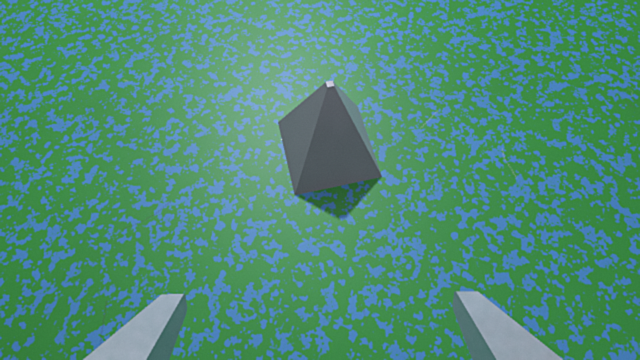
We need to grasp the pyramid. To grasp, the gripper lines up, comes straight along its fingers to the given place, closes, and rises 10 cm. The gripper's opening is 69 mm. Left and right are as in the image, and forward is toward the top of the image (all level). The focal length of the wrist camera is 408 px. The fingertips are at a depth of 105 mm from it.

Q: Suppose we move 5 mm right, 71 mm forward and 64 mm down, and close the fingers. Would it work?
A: No

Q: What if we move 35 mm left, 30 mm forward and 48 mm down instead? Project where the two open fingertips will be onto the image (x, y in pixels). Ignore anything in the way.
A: (146, 247) and (319, 245)

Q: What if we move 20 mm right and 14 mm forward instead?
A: (266, 249) and (517, 247)

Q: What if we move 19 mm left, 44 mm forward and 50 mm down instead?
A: (192, 216) and (357, 215)

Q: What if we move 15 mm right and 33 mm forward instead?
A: (253, 187) and (486, 185)
